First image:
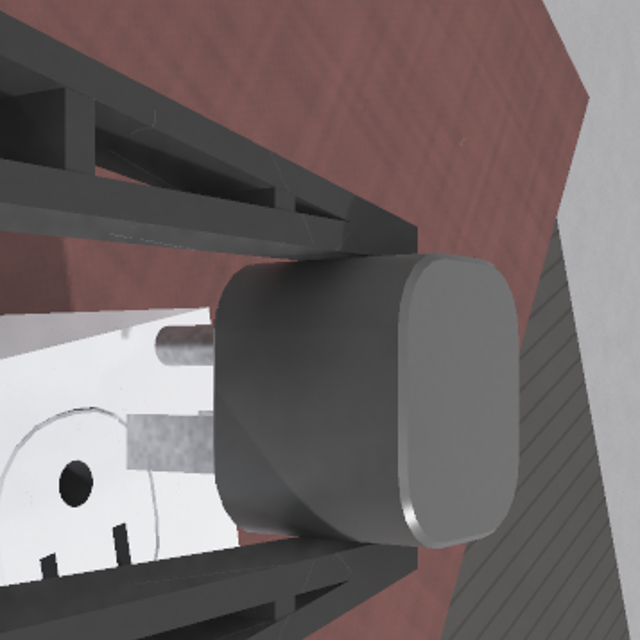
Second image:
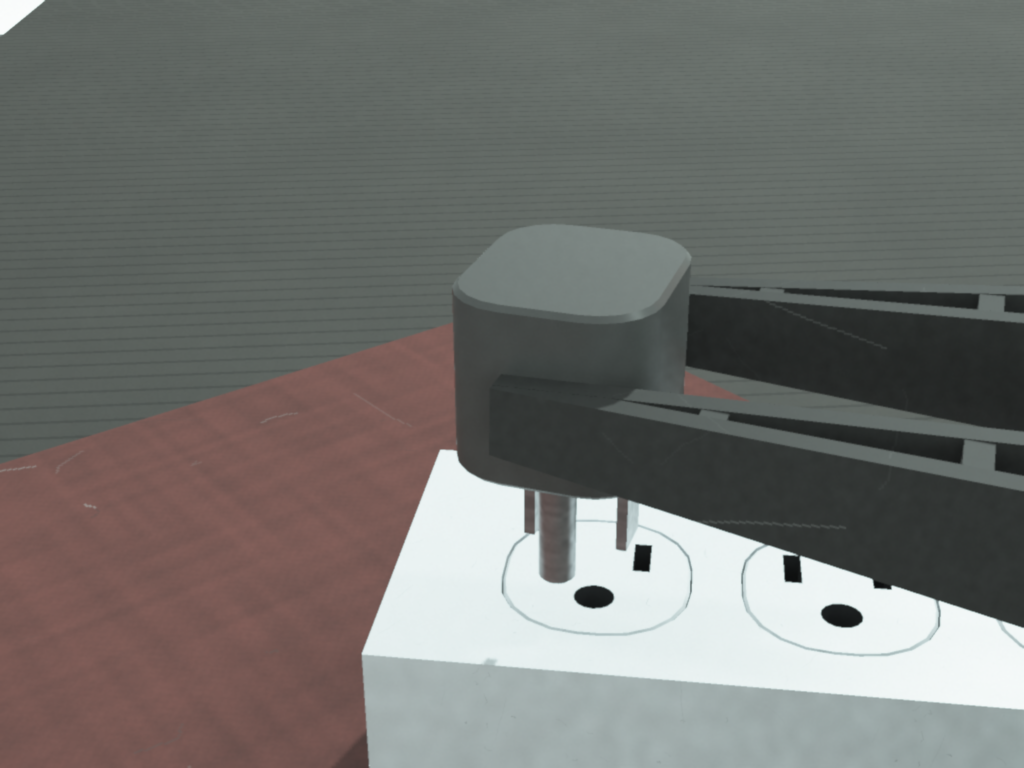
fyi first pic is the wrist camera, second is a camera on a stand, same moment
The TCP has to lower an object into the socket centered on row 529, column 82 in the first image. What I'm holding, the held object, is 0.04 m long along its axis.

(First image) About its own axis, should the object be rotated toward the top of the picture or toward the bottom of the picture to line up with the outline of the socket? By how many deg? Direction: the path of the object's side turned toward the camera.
down, 11°

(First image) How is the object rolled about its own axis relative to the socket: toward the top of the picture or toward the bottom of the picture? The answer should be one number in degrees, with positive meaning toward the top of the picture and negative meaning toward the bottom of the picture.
11

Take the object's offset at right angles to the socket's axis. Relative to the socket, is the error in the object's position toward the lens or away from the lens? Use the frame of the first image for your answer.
Toward the lens
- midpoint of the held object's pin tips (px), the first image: (165, 395)
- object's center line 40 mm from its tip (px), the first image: (464, 399)
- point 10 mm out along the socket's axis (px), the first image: (142, 534)
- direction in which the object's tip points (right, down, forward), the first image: [-0.83, 0.00, 0.56]
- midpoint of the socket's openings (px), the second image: (597, 573)
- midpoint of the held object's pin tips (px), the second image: (570, 552)
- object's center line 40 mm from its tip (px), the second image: (574, 268)
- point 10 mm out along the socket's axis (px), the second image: (598, 515)
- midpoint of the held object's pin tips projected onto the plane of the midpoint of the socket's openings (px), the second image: (568, 640)
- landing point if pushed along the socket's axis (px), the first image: (77, 394)

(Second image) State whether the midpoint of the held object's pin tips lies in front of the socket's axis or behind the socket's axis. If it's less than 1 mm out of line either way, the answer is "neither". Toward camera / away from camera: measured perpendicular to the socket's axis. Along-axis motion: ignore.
in front
